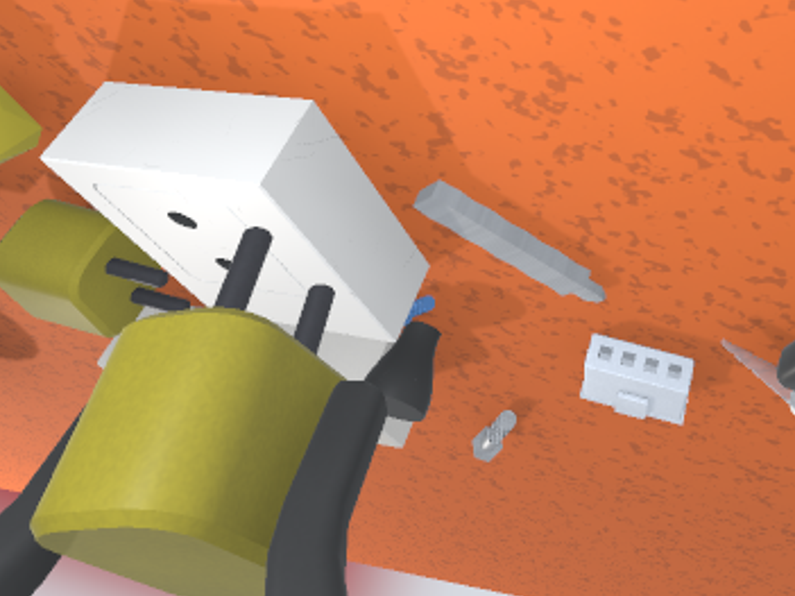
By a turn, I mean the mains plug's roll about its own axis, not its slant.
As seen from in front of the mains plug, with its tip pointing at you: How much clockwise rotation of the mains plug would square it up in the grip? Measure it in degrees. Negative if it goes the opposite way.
-13.9
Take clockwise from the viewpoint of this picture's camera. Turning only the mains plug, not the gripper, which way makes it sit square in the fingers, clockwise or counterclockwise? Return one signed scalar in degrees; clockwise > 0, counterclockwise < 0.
+13.9
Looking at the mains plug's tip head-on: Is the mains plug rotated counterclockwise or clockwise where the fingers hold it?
clockwise
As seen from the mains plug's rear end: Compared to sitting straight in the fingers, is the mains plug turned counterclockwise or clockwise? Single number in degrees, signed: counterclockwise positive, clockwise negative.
+13.9
